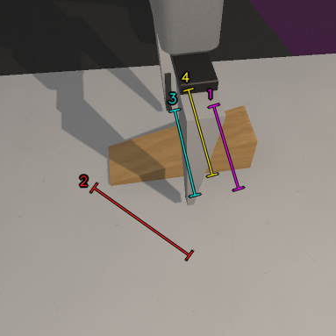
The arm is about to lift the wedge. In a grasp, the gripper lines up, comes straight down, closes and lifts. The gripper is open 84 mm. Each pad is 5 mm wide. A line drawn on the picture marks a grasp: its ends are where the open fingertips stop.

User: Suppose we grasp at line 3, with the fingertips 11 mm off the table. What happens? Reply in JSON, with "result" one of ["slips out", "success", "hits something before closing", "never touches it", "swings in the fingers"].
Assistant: {"result": "success"}
